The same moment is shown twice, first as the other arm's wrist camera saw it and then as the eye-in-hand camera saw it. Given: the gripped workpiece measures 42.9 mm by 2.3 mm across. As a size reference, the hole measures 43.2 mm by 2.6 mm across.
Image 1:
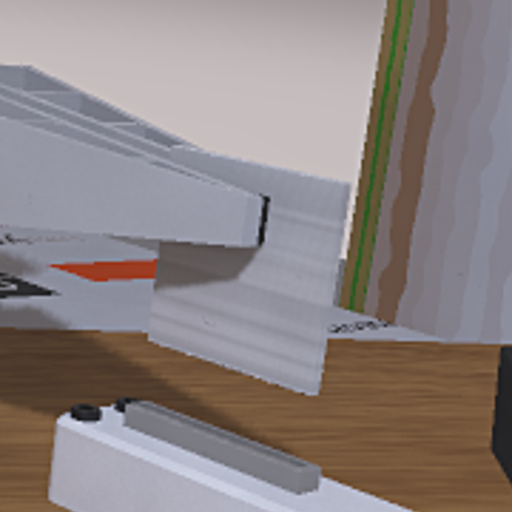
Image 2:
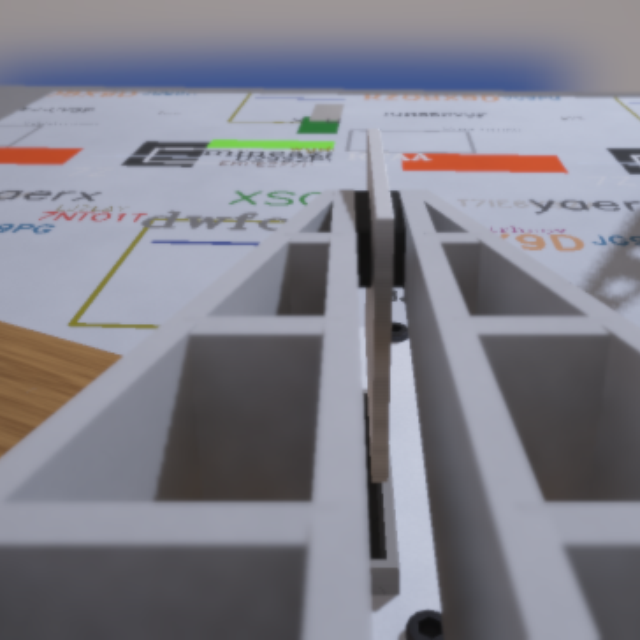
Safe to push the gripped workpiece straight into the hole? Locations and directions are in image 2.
Yes. It's lined up and straight, so guide it straight in.
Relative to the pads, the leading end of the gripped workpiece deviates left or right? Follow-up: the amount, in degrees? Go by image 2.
0 deg
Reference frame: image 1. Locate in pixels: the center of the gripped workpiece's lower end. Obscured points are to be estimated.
[228, 366]
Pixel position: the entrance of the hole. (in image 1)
[219, 433]
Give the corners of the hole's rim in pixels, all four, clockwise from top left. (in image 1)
[138, 404], [146, 403], [308, 464], [300, 466]
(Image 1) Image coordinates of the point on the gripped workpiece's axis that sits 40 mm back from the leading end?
[257, 163]
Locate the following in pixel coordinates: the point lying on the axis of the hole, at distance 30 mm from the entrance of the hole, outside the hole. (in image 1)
[240, 286]
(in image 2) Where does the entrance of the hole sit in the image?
[373, 463]
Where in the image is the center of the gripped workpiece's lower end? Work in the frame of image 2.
[374, 396]
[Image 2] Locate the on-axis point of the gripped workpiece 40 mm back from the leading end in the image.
[378, 167]
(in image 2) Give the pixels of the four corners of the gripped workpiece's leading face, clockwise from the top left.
[364, 332], [376, 332], [387, 483], [371, 483]
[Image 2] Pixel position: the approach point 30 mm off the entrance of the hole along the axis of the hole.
[375, 309]
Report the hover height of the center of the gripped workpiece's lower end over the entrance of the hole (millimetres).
13.8 mm
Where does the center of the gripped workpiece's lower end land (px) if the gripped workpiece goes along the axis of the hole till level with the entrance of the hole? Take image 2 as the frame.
[373, 463]
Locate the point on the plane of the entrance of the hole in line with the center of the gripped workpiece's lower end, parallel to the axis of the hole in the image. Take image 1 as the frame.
[219, 433]
